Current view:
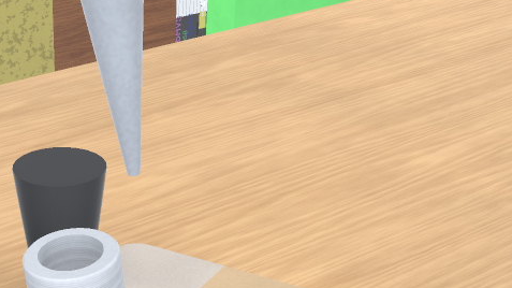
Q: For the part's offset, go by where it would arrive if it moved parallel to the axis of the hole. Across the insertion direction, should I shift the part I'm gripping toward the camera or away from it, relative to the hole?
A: I should shift it toward the camera.
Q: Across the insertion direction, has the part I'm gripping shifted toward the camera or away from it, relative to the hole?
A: It has shifted away from the camera.
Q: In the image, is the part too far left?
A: No
